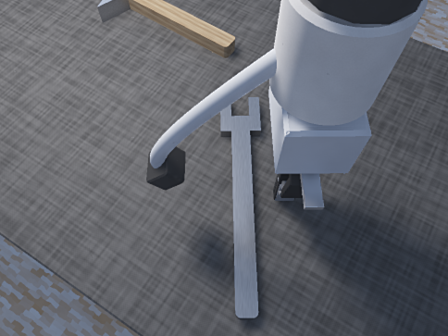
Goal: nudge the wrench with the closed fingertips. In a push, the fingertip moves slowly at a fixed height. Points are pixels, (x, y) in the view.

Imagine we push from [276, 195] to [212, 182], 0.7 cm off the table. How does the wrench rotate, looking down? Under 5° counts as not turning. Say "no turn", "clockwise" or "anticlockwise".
clockwise
